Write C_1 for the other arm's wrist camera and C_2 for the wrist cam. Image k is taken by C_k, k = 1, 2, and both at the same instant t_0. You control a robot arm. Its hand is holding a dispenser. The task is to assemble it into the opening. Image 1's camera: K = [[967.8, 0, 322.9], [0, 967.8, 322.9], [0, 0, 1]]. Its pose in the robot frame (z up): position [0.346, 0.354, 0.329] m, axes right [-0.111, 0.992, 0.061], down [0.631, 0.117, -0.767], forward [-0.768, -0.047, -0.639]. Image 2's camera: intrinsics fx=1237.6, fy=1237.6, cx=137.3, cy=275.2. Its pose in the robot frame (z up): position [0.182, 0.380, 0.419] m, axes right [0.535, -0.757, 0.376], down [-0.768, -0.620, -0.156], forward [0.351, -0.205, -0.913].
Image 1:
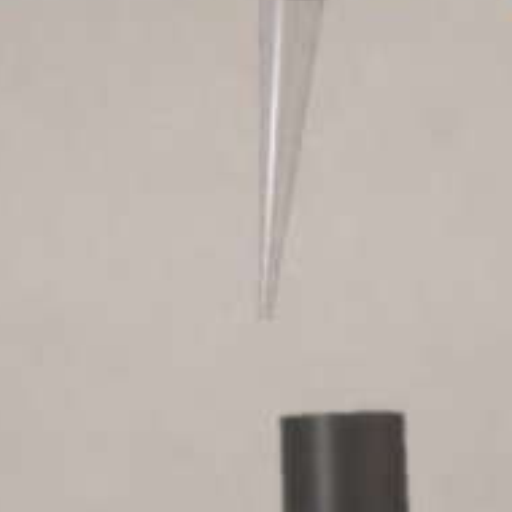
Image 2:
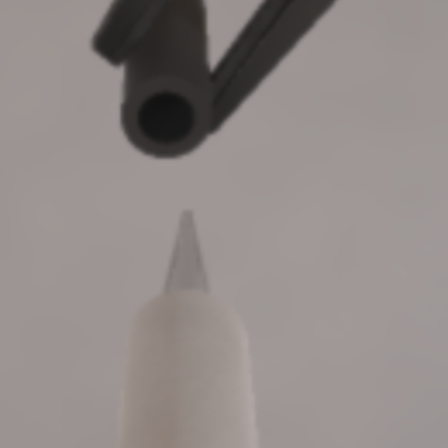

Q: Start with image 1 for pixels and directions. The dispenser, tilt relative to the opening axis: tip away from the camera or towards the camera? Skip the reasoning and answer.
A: Away
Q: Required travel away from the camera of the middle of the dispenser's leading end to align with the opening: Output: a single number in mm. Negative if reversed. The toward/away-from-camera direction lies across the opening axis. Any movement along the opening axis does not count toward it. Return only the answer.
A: -6.0
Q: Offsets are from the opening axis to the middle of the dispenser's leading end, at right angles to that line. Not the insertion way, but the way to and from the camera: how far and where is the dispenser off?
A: 6.0 mm too far from the camera
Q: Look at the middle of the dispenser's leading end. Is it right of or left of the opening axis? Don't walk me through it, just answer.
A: Left
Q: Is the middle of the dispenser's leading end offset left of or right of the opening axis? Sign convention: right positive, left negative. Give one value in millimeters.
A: -8.6
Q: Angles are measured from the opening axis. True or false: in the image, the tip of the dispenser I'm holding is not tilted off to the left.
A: False
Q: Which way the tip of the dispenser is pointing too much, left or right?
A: It points too much to the left.
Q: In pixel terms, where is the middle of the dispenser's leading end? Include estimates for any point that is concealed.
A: (264, 320)
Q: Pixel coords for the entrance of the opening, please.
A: (341, 415)
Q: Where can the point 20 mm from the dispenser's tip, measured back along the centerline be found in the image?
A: (278, 155)
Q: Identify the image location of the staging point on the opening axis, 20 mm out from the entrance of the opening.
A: (335, 241)
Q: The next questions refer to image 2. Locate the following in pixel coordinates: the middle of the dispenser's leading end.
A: (187, 214)
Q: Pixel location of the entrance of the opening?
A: (166, 118)
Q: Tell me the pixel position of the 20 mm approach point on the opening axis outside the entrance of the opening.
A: (165, 182)
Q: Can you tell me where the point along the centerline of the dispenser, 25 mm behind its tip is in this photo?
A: (186, 284)
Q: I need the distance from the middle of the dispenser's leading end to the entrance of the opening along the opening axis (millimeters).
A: 12.0
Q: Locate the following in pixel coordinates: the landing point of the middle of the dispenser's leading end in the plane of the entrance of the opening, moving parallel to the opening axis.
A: (186, 175)
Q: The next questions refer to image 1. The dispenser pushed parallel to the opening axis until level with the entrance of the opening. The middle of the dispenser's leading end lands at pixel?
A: (267, 420)
